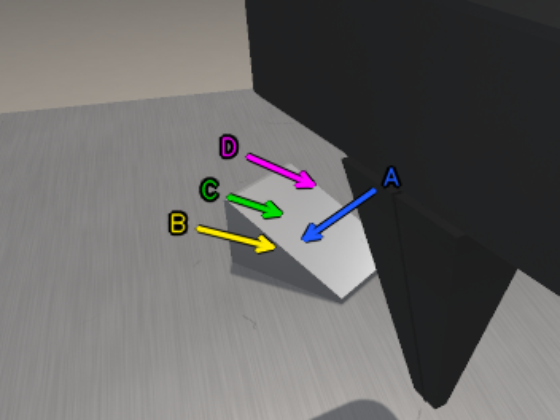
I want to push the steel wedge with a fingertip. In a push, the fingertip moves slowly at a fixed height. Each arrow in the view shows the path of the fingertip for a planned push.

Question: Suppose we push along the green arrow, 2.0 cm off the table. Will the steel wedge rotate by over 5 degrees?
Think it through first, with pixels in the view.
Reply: The push goes from [229, 197] to [278, 213].
In the view, it goes mostly right.
The center of mass is at [298, 233]. Projected to the push's height, it's at [297, 218].
The push's line passes through the center of mass.
Pushing right, through the center of mass, slides it with almost no turn.
Answer: No
